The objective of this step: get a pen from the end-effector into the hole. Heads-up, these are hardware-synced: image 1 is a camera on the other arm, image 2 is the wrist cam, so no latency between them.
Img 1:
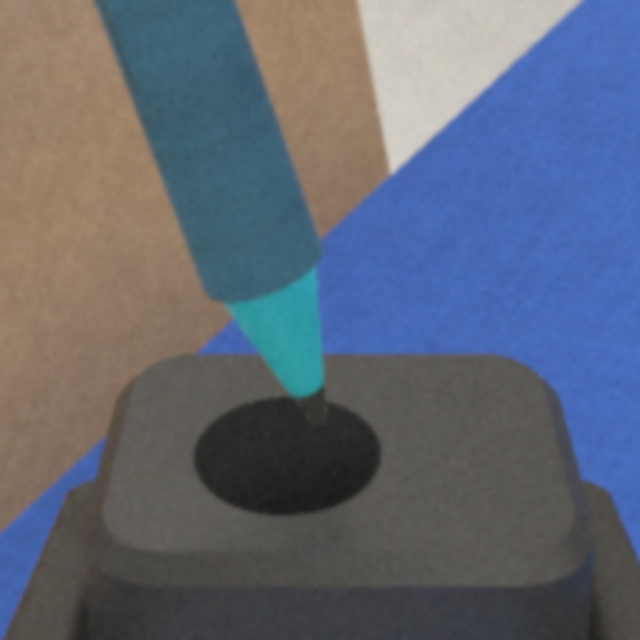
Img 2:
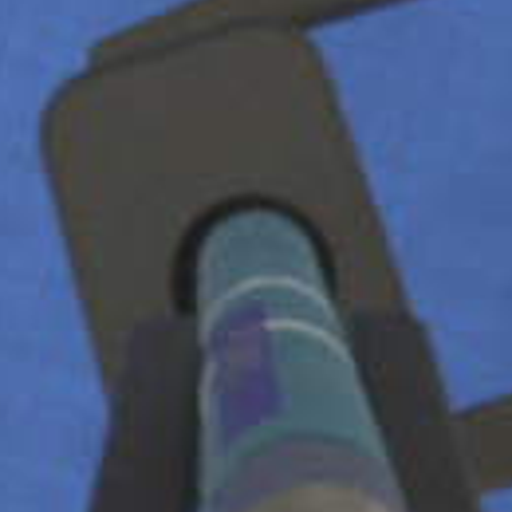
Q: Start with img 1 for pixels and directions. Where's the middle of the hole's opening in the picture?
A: (287, 452)
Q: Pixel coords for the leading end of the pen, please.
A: (319, 423)
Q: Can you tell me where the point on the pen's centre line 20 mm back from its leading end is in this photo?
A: (245, 218)
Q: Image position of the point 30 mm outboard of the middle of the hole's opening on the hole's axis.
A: (283, 135)
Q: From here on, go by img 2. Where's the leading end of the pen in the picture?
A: (251, 242)
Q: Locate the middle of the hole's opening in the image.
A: (253, 279)
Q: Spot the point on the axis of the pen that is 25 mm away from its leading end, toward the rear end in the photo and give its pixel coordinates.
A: (260, 294)
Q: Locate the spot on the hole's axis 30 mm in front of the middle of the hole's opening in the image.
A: (247, 230)
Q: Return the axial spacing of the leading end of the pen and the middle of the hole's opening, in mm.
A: 3.5
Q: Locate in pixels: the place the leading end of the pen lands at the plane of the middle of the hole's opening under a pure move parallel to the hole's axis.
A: (251, 248)
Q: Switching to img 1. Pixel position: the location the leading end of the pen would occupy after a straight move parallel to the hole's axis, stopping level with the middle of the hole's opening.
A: (320, 457)
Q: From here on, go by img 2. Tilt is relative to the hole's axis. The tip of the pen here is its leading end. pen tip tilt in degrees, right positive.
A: -3
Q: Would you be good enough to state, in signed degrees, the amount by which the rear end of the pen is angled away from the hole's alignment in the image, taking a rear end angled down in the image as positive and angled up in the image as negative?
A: +18°
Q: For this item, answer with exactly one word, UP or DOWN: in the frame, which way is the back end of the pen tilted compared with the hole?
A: DOWN
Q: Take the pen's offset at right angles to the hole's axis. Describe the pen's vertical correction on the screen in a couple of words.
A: Move it down
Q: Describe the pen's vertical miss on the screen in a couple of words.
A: Too far up
